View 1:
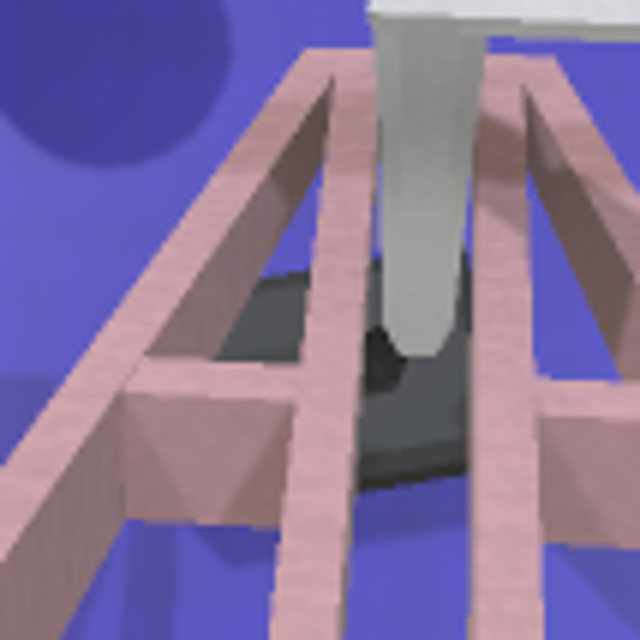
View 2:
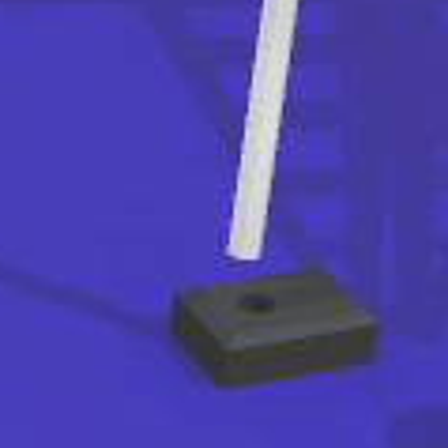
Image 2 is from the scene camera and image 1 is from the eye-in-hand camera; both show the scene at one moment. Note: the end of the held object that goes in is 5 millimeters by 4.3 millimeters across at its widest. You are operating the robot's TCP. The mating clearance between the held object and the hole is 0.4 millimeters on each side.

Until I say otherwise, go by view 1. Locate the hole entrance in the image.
[371, 361]
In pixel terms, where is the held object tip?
[418, 326]
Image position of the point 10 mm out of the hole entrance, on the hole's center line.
[369, 332]
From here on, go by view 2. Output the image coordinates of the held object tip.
[244, 254]
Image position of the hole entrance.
[256, 303]
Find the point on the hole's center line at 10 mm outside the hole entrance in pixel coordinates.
[266, 246]
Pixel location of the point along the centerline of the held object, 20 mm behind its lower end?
[261, 132]
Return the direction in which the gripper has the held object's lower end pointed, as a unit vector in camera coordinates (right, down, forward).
[-0.01, 0.85, 0.53]
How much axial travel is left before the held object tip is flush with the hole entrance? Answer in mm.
9.3 mm
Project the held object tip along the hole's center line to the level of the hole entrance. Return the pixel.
[235, 307]
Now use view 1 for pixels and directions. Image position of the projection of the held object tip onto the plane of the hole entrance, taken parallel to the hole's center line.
[417, 353]
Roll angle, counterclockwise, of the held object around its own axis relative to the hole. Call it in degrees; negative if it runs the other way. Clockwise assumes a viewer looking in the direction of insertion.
-13
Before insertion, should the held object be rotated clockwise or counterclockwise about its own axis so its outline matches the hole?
counterclockwise
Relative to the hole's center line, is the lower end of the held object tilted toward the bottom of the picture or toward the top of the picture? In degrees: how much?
3° up
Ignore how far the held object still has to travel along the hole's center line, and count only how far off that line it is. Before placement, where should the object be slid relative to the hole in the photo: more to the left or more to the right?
It should be slid more to the left.
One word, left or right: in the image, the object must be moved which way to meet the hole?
left
